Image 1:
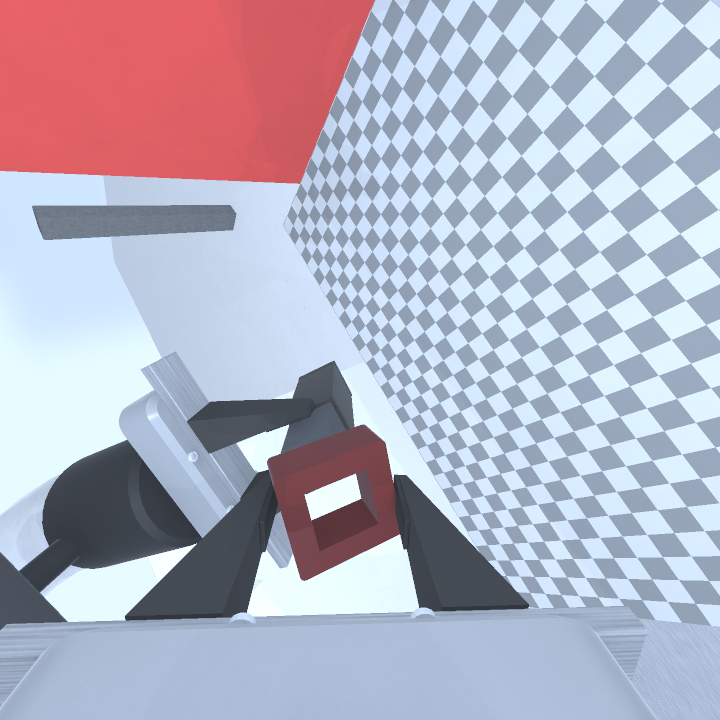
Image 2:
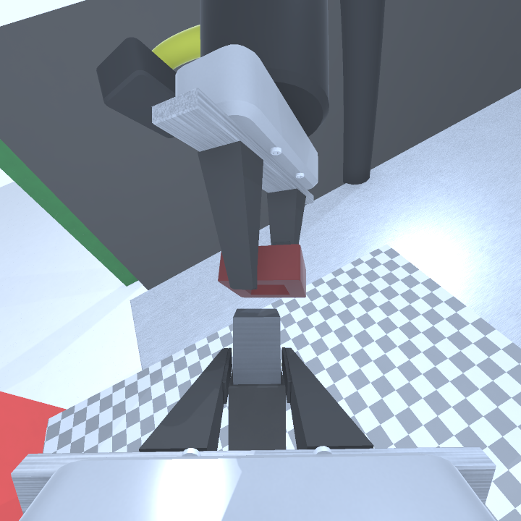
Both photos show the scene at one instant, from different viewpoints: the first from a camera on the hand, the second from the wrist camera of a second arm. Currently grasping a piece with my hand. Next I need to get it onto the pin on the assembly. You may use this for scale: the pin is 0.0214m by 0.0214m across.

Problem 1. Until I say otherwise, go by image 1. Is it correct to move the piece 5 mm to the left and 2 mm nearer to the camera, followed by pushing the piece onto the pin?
Not yet. Swing the piece's back end 18 degrees to the left and 7 degrees further from the camera, pivoting on its leading end. Roll it 15 degrees anticlockwise, as seen from its back end. Then make that move, and push it straight on.

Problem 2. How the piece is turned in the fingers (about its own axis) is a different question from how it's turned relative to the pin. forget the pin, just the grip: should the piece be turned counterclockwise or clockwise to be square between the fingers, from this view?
clockwise

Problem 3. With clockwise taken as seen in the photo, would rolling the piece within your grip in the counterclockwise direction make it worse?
Yes

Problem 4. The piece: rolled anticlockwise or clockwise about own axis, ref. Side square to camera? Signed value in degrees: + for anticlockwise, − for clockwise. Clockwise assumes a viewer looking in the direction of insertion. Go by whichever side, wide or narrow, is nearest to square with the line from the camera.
-14
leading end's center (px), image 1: (329,485)
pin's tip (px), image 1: (317,463)
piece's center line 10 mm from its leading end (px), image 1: (337,499)
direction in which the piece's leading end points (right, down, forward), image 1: [-0.37, -0.16, 0.91]
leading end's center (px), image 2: (265,290)
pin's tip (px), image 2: (256,312)
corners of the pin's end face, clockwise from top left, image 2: (236,308), (276,308), (280,317), (233,317)
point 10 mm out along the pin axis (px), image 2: (256,292)
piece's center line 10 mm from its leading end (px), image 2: (266,271)
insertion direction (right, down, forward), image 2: [0.00, 1.00, -0.01]
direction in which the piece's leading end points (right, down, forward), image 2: [-0.05, 0.94, -0.34]
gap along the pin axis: 11 mm
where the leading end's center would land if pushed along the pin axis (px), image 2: (266,311)
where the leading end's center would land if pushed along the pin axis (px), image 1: (330,469)

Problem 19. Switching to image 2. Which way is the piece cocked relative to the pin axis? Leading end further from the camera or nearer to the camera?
nearer

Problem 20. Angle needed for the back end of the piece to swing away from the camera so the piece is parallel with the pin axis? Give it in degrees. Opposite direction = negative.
-19
